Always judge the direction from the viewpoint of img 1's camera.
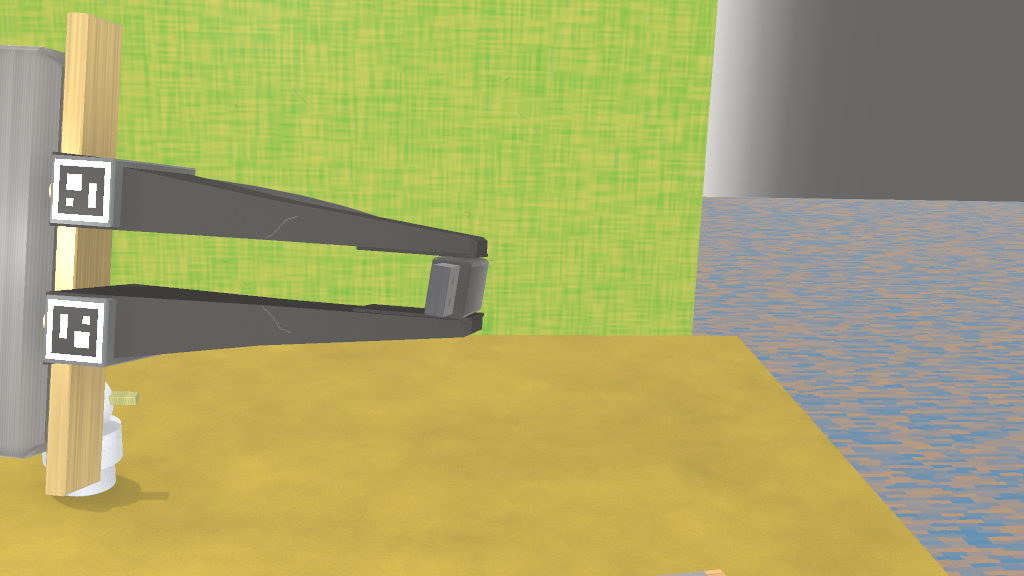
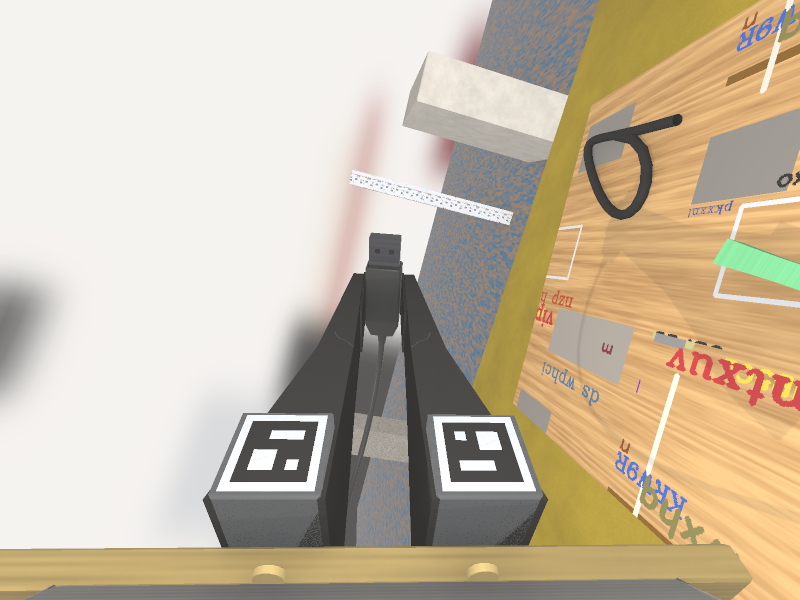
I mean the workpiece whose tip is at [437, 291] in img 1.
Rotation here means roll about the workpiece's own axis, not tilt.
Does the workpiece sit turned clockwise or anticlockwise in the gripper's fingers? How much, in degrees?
clockwise, 6 deg
